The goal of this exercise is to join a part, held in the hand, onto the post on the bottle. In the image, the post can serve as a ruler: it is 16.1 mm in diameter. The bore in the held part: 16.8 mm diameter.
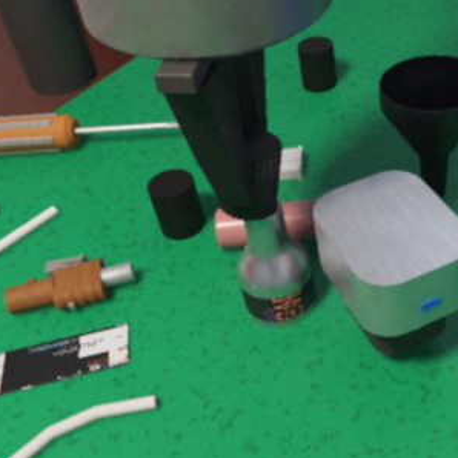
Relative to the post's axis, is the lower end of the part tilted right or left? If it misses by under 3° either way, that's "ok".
left

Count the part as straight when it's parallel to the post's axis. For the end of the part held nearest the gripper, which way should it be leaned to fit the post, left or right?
left

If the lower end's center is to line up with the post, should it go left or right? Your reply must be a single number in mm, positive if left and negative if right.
-4.7

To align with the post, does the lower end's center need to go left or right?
right

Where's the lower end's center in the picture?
(247, 202)

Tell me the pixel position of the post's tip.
(261, 206)

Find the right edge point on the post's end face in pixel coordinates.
(281, 201)

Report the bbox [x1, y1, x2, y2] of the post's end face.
[240, 193, 281, 219]

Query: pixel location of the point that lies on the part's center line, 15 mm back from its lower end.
(249, 171)

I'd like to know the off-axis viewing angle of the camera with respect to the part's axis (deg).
51.1

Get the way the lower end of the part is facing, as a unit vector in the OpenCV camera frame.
[-0.16, 0.76, 0.63]

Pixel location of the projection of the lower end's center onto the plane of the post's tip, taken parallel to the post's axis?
(248, 207)
